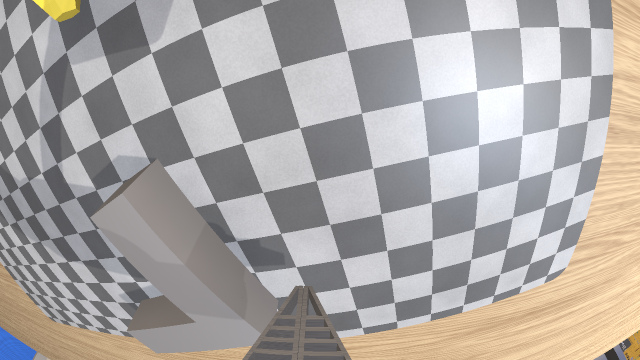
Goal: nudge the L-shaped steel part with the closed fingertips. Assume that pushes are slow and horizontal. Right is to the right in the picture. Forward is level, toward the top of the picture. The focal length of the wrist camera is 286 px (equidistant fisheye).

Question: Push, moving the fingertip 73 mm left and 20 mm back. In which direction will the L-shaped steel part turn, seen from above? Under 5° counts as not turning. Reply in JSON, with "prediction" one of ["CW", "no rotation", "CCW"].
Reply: {"prediction": "no rotation"}
